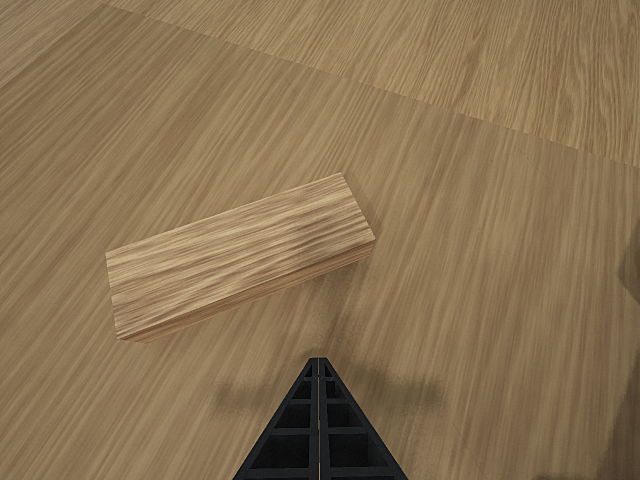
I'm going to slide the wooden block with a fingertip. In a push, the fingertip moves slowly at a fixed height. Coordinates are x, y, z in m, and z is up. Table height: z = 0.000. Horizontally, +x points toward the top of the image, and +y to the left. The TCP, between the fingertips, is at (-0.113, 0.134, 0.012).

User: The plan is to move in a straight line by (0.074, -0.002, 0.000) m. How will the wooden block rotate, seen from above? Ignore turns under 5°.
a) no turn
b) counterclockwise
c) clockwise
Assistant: b

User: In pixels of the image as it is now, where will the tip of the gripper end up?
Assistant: (323, 210)

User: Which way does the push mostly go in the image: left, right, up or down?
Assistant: up

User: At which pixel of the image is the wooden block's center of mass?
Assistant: (247, 254)

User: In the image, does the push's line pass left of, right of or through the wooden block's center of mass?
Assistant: Right of it

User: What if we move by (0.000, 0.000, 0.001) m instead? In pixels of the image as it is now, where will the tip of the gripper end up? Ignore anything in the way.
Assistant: (318, 363)

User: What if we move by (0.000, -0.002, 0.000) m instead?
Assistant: (322, 363)

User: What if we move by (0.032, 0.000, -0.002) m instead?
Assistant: (318, 290)
